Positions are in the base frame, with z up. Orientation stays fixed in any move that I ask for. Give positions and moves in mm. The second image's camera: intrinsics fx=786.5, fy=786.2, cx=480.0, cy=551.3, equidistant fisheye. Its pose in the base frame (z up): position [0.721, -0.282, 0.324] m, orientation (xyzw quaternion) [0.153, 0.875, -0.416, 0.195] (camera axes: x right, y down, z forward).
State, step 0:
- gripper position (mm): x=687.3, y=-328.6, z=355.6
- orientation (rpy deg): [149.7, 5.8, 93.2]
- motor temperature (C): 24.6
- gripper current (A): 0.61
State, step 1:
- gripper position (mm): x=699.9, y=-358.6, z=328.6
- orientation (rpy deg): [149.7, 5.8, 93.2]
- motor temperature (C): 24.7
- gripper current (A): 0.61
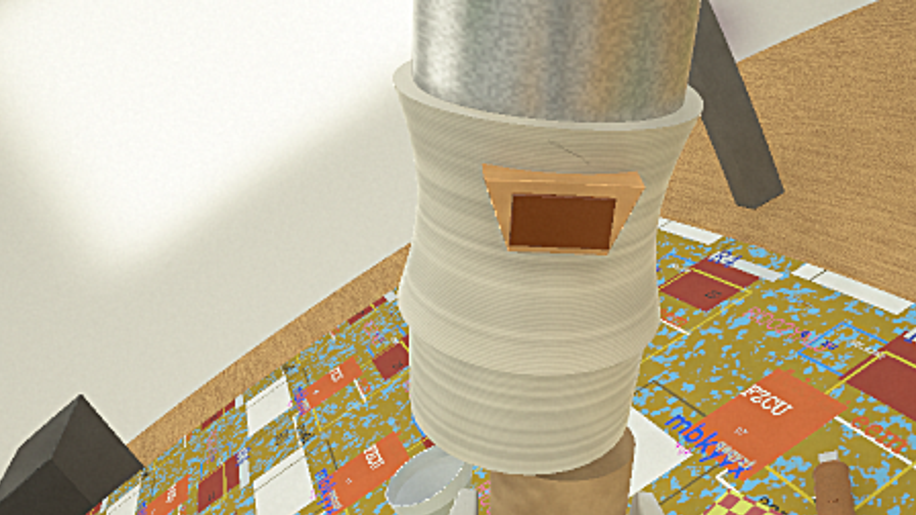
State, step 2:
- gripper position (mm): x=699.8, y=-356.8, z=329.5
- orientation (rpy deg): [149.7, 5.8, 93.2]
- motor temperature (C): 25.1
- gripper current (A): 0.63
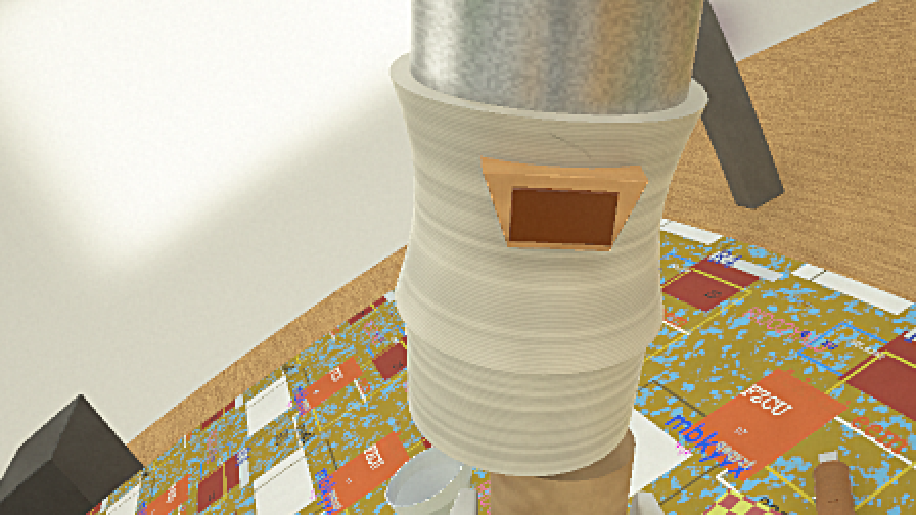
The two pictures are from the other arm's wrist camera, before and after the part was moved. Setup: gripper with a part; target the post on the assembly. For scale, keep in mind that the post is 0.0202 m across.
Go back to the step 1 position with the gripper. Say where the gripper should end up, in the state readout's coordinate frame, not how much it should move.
x=699.9, y=-358.6, z=328.6
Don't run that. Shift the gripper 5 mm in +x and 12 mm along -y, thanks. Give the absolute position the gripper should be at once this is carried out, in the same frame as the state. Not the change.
x=704.8, y=-368.8, z=329.5
